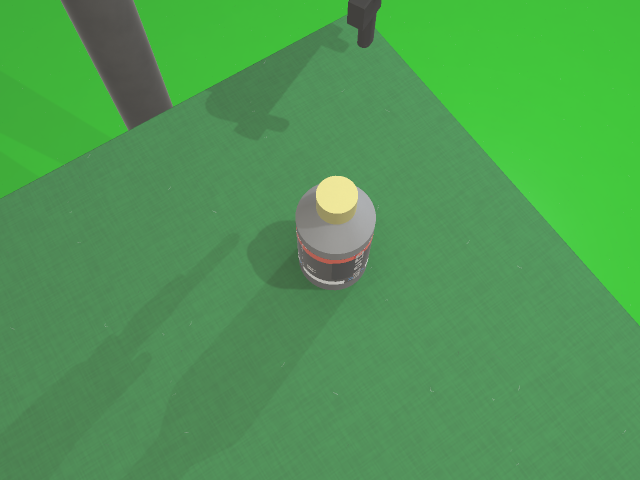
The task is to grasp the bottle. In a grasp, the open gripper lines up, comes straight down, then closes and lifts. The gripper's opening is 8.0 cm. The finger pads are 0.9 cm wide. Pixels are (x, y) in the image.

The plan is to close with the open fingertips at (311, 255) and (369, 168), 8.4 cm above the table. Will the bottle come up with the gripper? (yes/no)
yes
